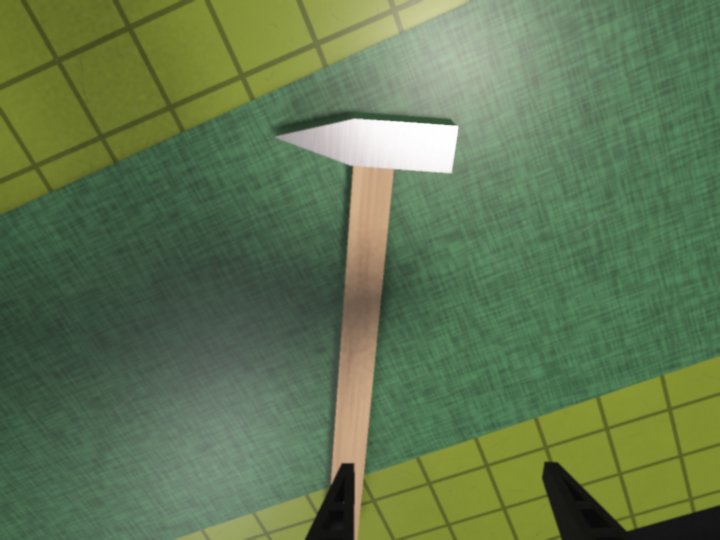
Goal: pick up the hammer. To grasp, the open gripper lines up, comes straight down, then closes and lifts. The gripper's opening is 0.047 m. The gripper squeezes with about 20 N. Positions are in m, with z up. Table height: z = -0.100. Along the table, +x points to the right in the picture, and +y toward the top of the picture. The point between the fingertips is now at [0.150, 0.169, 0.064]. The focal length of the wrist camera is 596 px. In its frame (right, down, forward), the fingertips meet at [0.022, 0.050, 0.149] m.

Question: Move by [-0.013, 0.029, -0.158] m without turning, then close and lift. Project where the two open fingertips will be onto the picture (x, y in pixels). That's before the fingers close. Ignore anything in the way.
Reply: [328, 185] and [427, 185]

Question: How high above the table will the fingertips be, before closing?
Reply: 0.006 m

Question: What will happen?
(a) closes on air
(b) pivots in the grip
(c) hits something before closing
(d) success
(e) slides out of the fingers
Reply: d

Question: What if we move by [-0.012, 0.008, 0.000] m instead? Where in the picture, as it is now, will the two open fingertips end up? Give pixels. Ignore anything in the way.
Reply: [306, 445] and [498, 444]

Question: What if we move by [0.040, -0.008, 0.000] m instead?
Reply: [513, 494] and [697, 493]

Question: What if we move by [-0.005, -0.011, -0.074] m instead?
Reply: [341, 354] and [468, 353]

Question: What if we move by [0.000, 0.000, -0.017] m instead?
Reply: [354, 427] and [525, 426]

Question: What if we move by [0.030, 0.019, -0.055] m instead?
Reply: [449, 302] and [594, 301]

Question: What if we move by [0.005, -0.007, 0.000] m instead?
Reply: [372, 491] and [557, 490]

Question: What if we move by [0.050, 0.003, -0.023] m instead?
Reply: [530, 406] and [696, 405]
